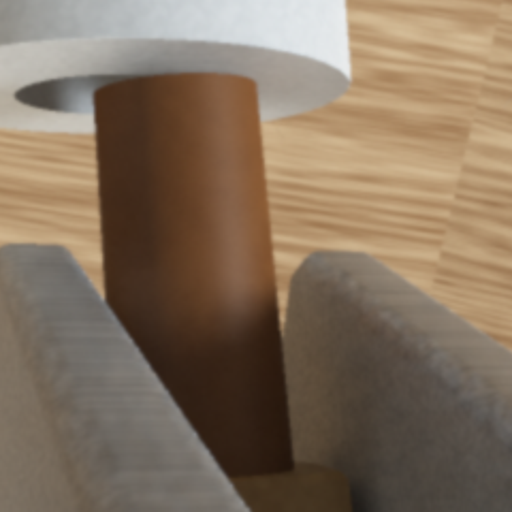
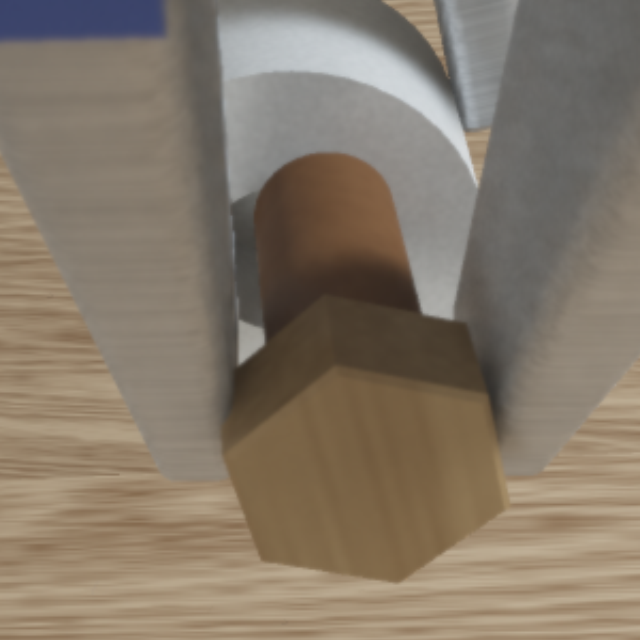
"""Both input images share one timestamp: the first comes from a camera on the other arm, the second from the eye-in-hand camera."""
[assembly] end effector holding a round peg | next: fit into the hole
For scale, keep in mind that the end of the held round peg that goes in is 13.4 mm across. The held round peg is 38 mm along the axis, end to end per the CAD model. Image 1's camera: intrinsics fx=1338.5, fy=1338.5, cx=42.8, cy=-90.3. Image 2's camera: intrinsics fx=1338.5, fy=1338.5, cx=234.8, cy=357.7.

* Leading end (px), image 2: (323, 214)
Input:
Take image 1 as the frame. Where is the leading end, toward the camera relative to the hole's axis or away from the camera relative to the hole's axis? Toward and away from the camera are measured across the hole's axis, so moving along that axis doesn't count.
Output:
Toward
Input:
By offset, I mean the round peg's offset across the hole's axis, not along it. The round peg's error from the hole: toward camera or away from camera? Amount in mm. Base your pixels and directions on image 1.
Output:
Toward camera, 4.1 mm.
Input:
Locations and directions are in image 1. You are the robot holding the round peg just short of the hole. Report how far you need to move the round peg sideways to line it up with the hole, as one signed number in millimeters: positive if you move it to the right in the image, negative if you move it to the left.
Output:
-5.1 mm
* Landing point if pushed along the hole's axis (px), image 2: (323, 212)
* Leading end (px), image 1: (174, 90)
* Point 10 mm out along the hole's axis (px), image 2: (288, 320)
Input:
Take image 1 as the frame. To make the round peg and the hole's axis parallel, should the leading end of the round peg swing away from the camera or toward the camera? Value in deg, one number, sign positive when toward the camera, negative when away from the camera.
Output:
-1
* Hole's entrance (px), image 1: (113, 95)
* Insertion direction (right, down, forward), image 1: [0.00, -0.94, 0.33]
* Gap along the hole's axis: 0.5 mm
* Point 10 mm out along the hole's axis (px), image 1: (115, 215)
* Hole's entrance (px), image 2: (286, 261)
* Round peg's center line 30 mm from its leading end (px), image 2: (357, 412)
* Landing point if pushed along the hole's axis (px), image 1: (174, 84)
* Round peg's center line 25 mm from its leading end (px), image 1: (199, 417)
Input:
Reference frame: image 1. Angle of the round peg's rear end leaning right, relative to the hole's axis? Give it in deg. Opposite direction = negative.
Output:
3
